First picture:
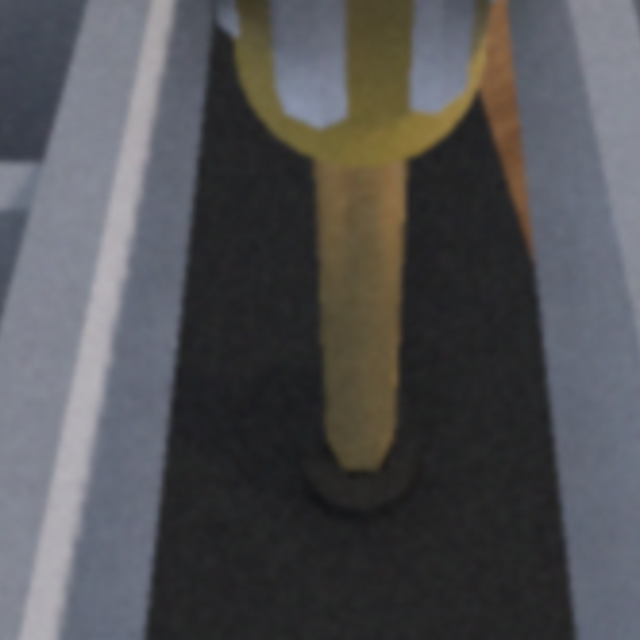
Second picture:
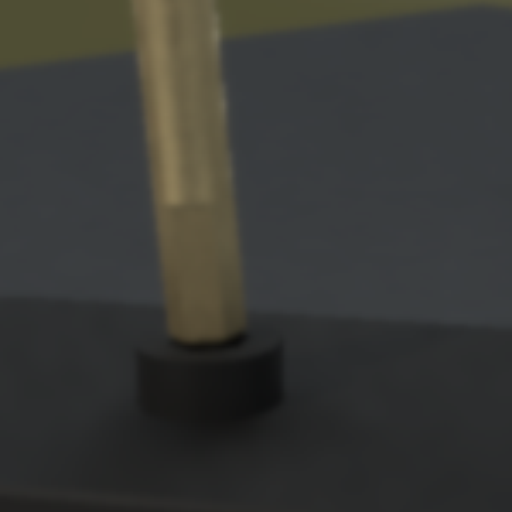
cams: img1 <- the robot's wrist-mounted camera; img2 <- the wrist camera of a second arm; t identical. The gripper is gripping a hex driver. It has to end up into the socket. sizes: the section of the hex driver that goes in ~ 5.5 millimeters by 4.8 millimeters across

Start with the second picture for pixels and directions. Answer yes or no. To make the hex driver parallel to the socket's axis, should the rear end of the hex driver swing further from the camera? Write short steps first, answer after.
Bottom at [208, 334]
10 mm back along its center line: [194, 196]
If it were straight, that would be at [203, 196]
The difference has a component of 0.9 px further from the camera
At about 3.27 px/mm, that's 0.9 / 3.27 = 0.3 mm
Its rear end leans asin(0.3 / 10) = 2° that way, so its bottom points nearer to the camera
Answer: No
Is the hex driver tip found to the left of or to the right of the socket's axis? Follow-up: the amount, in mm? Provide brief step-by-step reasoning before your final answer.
Bottom at [208, 334], socket at [208, 339]
Gap along the axis ≈ 0.3 mm
Pushed straight in, it lands at [208, 339]
Its miss has a component of 0.4 px to the left
Scale that way ≈ 14.29 px/mm
Offset = 0.4 / 14.29 = 0.0 mm
Answer: 0.0 mm
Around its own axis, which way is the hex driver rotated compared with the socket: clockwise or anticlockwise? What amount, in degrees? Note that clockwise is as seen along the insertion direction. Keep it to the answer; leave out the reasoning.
Clockwise, 15°
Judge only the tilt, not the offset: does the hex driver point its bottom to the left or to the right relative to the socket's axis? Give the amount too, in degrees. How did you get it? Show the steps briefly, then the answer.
Bottom at [208, 334]
10 mm back along its center line: [194, 196]
If it were straight, that would be at [203, 196]
The difference has a component of 9.7 px to the left
At about 14.55 px/mm, that's 9.7 / 14.55 = 0.7 mm
Its rear end leans asin(0.7 / 10) = 4° that way, so its bottom points to the right
Answer: Right, 4°
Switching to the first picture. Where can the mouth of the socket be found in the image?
[360, 439]
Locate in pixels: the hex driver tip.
[360, 439]
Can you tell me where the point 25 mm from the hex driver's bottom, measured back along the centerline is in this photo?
[360, 356]
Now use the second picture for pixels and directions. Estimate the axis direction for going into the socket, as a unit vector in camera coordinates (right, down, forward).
[0.00, 0.97, 0.25]
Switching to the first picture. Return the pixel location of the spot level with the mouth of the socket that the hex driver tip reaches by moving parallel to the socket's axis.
[360, 440]
